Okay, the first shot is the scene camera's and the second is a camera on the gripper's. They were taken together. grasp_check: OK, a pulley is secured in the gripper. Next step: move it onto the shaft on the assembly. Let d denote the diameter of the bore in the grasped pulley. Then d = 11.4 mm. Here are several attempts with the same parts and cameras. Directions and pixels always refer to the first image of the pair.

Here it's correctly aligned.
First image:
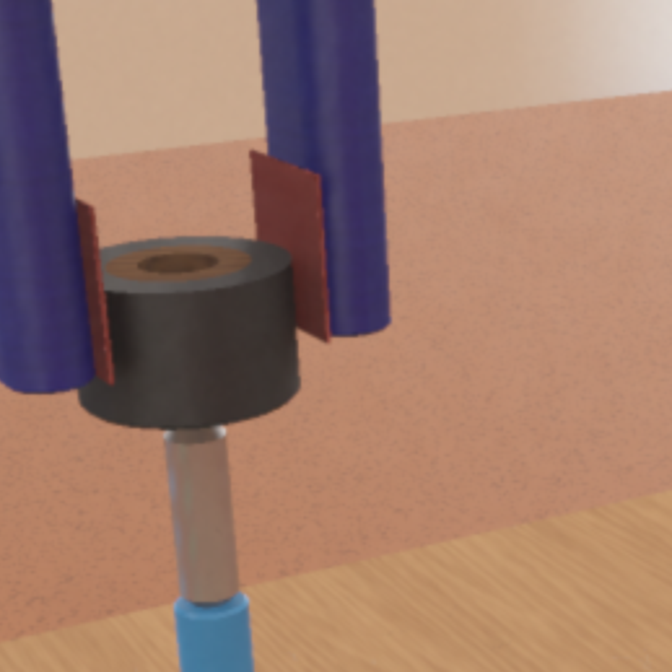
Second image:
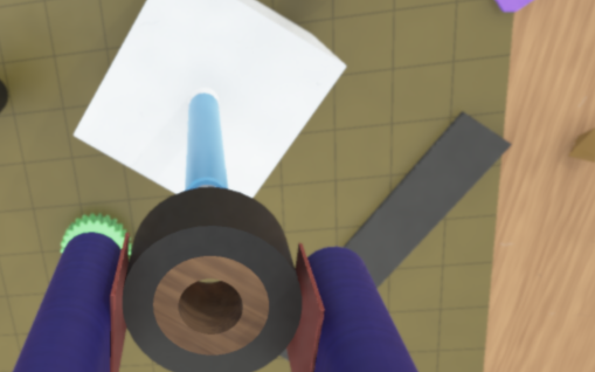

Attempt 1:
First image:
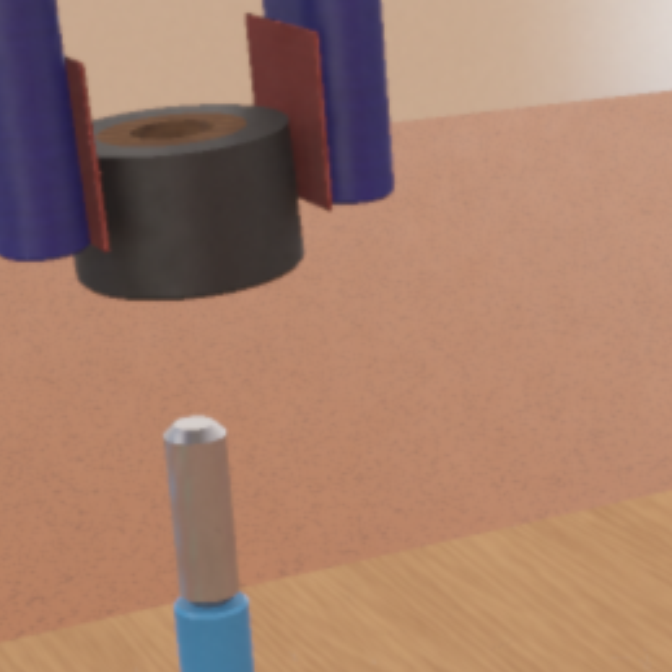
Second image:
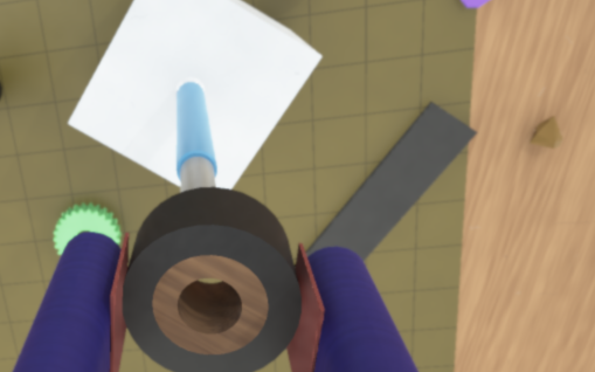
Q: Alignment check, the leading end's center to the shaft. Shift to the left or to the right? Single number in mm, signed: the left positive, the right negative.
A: 1.9
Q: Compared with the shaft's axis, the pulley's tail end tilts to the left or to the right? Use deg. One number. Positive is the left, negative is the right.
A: 3
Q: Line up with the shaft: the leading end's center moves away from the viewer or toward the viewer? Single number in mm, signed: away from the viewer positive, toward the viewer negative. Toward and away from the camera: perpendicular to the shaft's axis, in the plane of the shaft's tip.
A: 0.8
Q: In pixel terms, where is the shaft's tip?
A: [193, 423]
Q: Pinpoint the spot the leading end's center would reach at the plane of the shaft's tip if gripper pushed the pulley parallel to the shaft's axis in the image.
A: [206, 423]

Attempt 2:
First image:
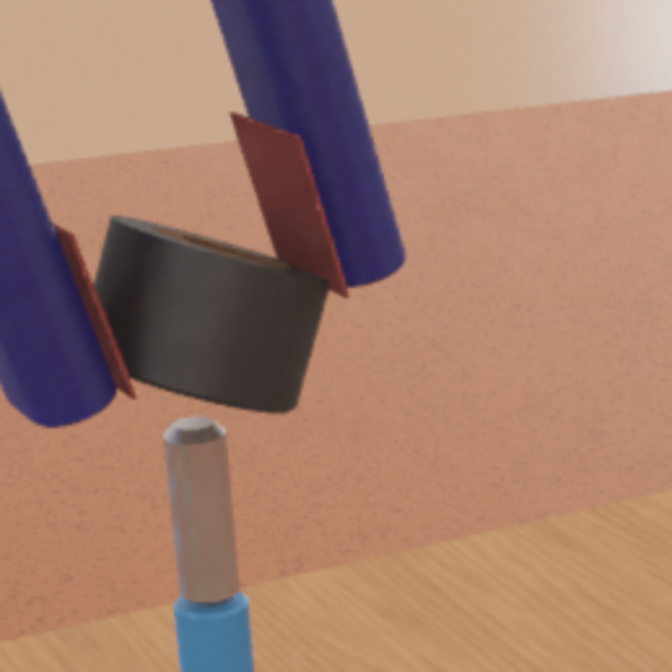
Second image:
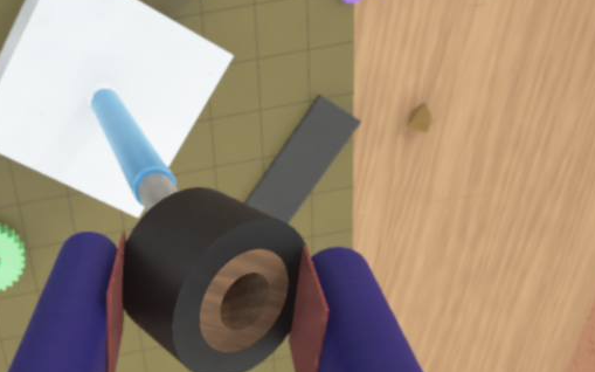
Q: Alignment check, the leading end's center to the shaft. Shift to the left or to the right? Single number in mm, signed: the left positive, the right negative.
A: -0.3
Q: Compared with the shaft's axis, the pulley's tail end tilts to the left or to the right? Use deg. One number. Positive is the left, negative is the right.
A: -20
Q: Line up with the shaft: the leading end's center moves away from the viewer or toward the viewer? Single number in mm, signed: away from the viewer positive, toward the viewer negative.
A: 2.8
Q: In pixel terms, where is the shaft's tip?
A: [193, 423]
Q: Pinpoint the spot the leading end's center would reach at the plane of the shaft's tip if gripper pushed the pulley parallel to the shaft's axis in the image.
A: [192, 429]

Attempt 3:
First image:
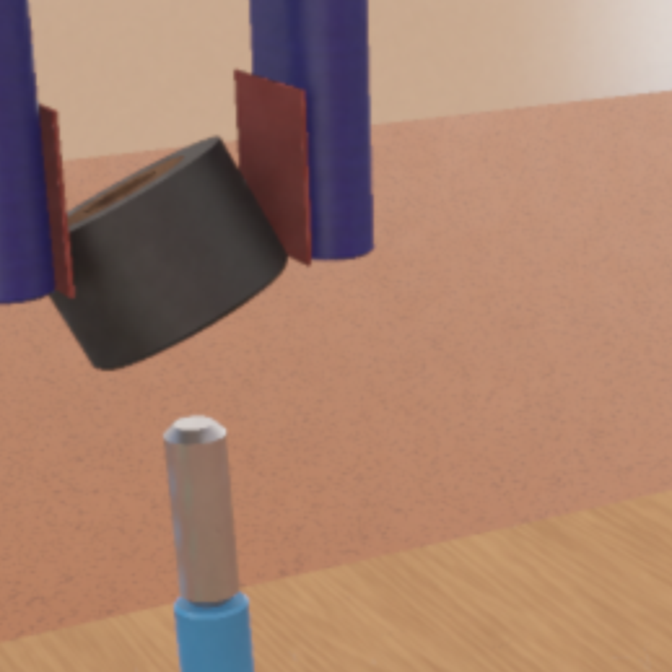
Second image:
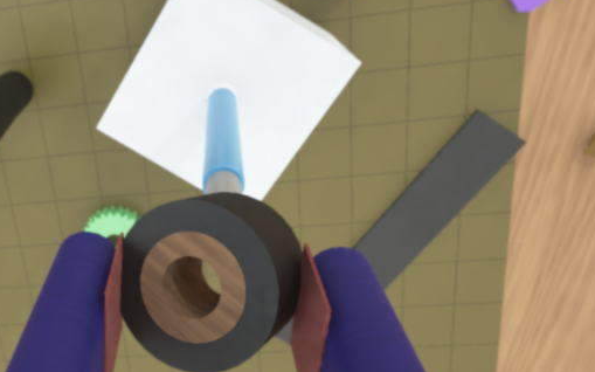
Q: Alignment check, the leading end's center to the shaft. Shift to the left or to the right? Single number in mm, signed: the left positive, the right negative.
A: 1.4
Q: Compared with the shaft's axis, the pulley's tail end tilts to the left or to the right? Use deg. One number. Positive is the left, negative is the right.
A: 26
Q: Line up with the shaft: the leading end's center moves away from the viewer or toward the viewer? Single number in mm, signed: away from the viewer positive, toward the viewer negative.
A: 1.3
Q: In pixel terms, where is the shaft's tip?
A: [193, 423]
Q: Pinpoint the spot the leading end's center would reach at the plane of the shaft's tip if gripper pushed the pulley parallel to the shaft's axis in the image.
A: [203, 425]
